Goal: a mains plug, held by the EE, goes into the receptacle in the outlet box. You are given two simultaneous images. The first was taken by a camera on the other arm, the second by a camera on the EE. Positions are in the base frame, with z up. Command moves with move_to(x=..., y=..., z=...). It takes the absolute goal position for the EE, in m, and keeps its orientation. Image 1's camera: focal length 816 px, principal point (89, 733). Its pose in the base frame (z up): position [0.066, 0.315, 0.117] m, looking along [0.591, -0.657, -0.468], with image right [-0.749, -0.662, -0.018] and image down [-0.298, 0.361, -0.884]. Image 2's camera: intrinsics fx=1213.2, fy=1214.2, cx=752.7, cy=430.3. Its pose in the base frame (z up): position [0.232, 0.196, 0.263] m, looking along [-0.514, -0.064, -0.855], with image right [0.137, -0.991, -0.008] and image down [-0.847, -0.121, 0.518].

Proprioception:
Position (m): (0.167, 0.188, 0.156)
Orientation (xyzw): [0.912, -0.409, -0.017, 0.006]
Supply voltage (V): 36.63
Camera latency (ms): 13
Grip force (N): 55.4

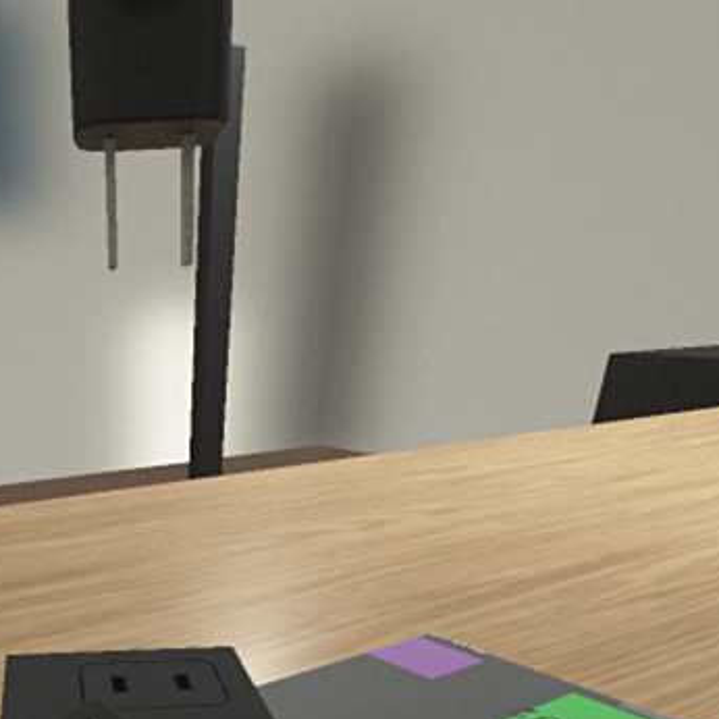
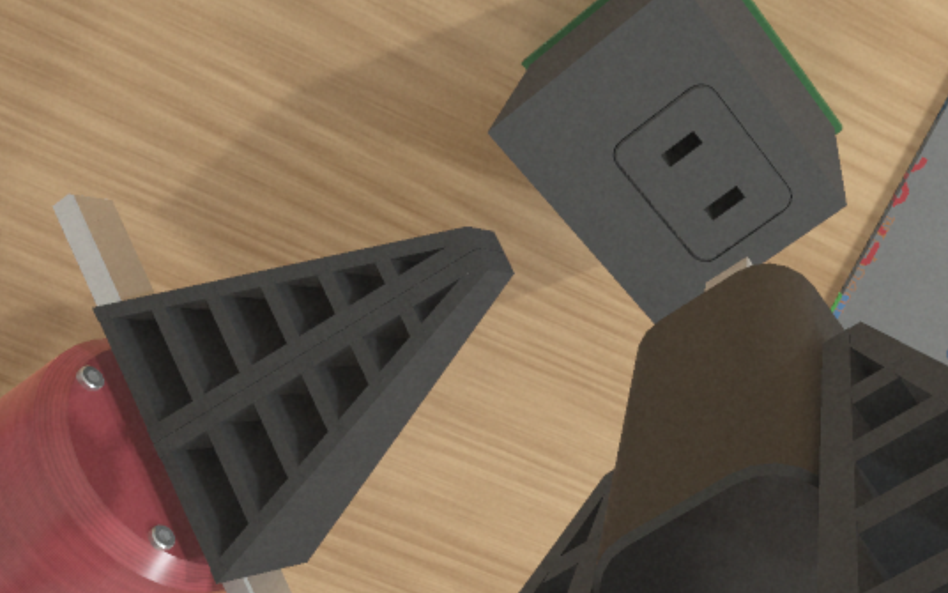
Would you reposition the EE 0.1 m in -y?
move_to(x=0.167, y=0.088, z=0.156)
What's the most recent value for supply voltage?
36.63 V
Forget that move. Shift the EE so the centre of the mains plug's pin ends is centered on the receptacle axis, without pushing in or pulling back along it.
move_to(x=0.158, y=0.197, z=0.156)
